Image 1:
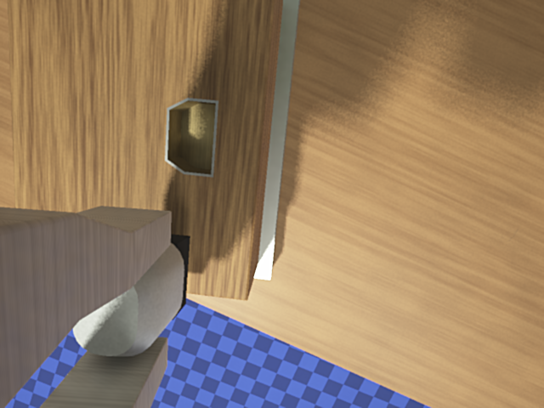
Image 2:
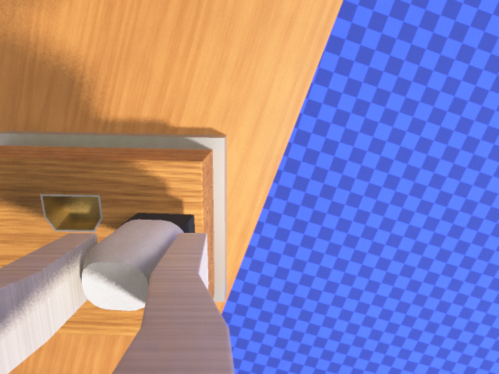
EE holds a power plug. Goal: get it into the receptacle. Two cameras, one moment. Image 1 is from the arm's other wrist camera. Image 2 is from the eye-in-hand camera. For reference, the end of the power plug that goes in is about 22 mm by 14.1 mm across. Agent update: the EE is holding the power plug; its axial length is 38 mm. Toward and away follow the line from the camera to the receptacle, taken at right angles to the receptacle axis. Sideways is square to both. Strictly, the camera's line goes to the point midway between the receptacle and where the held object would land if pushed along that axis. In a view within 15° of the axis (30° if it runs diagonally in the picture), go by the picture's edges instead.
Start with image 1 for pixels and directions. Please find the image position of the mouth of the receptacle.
[190, 137]

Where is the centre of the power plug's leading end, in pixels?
[166, 267]

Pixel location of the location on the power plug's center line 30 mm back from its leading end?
[122, 301]

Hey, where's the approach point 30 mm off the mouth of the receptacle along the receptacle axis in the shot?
[155, 139]

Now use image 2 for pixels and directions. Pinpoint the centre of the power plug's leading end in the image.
[167, 230]

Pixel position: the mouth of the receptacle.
[72, 213]

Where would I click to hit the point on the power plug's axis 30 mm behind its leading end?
[129, 271]

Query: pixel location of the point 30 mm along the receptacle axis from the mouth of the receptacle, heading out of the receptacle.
[18, 245]

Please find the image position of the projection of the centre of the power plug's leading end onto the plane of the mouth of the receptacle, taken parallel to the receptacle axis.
[173, 222]

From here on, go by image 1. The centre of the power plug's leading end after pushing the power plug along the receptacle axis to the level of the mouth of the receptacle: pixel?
[175, 258]

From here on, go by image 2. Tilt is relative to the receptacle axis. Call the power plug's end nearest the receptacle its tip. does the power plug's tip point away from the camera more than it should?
no

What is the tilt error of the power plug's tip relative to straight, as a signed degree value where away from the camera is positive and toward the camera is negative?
-5°

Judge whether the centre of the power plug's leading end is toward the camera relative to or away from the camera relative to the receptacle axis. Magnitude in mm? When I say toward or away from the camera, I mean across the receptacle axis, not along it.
toward, 28.8 mm

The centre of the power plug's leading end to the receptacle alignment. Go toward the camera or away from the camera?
away

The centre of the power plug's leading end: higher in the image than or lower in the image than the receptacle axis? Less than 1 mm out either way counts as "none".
lower

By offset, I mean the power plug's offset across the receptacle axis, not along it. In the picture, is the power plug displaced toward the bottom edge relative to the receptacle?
Yes

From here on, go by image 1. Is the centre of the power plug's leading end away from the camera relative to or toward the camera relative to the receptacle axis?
away

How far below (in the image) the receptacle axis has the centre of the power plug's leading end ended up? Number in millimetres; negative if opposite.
31.1
